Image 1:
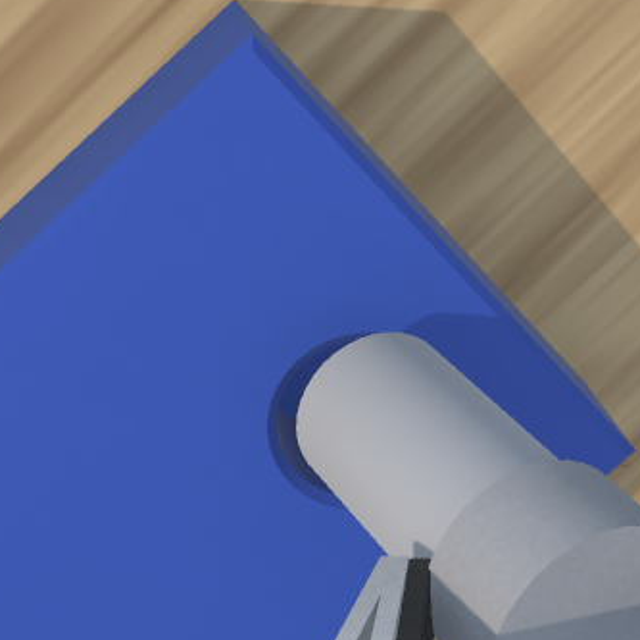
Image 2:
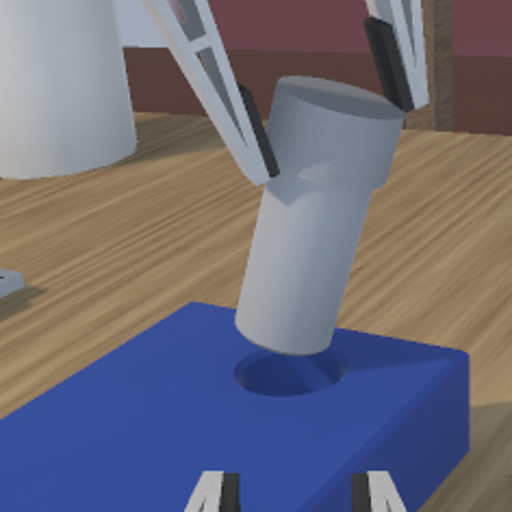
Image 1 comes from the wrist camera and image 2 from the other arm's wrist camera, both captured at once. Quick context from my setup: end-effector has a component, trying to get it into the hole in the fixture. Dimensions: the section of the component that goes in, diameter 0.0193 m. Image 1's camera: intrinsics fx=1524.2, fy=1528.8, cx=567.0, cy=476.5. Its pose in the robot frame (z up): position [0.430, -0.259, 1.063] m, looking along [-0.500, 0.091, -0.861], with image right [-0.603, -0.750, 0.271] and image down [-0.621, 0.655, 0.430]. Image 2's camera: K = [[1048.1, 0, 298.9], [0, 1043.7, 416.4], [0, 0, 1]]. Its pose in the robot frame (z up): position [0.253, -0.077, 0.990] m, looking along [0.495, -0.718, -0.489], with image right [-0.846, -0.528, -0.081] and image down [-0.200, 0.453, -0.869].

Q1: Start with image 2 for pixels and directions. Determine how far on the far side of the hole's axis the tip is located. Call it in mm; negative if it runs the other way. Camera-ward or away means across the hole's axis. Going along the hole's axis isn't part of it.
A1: 4.4

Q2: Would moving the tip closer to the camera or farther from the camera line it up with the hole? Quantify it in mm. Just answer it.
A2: 4.4 mm closer

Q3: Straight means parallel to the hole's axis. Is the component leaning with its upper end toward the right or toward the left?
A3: Its upper end is leaning toward the right.

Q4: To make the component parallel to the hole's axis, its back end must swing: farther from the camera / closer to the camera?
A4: farther

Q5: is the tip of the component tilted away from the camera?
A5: yes
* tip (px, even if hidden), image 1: (371, 406)
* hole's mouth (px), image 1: (365, 423)
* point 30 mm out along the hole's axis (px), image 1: (411, 542)
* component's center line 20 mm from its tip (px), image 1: (455, 491)
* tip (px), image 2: (281, 334)
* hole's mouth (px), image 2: (291, 368)
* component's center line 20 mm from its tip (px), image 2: (305, 240)
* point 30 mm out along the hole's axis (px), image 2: (277, 222)
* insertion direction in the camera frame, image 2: [0.08, 0.87, 0.49]
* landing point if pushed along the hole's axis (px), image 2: (284, 359)
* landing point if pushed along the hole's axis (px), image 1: (363, 387)

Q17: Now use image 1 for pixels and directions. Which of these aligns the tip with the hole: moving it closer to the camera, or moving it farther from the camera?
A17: farther

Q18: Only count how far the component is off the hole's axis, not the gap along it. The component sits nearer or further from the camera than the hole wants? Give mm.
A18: Nearer, 4.4 mm.
